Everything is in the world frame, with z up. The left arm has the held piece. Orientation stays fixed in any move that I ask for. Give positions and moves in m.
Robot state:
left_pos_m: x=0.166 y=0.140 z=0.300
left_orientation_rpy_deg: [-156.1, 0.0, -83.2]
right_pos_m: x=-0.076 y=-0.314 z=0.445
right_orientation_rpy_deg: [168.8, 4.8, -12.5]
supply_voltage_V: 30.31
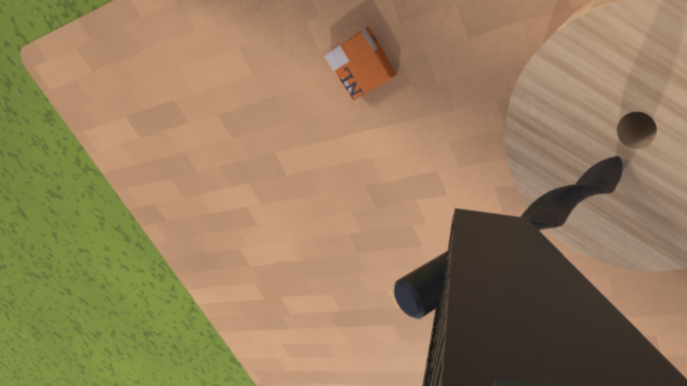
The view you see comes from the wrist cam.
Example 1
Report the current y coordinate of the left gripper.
0.140
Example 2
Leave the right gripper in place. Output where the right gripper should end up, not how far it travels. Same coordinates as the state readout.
x=-0.076 y=-0.314 z=0.445
